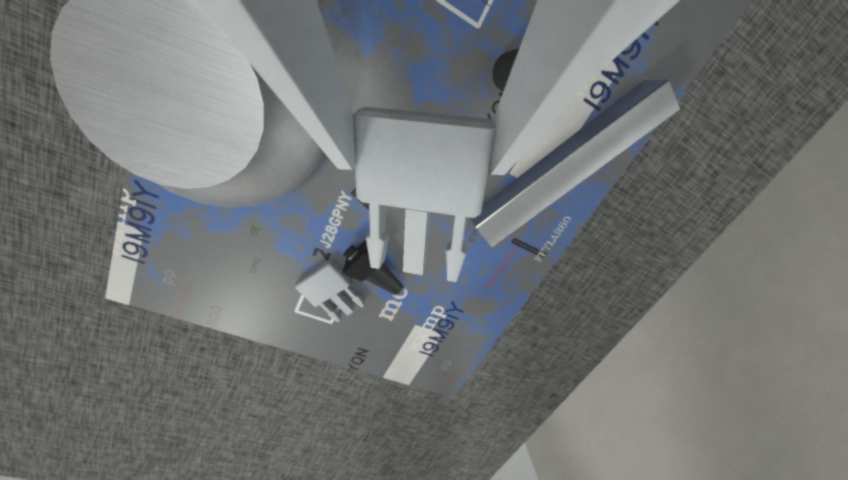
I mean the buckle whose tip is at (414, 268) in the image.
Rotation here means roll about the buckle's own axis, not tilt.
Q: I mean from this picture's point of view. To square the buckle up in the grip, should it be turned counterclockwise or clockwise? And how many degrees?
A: 11 degrees counterclockwise
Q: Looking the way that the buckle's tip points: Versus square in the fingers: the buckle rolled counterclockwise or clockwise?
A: clockwise
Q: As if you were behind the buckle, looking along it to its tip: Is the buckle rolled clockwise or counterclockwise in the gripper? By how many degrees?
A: 11 degrees clockwise
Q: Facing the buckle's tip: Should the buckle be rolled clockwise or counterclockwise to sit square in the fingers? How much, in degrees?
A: 11 degrees clockwise
